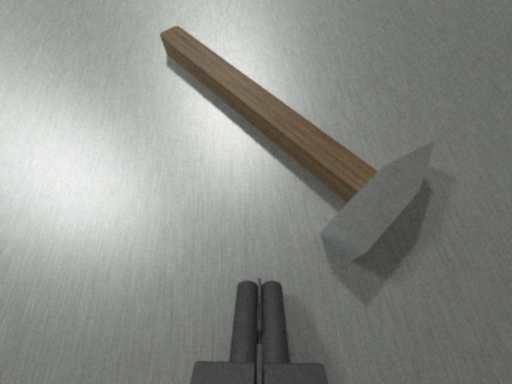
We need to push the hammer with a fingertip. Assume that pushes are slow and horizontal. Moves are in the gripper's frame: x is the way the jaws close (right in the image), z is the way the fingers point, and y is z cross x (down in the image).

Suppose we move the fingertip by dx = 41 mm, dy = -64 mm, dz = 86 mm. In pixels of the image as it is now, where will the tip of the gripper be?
[317, 126]

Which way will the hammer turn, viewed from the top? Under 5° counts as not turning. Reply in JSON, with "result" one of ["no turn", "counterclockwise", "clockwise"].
{"result": "clockwise"}
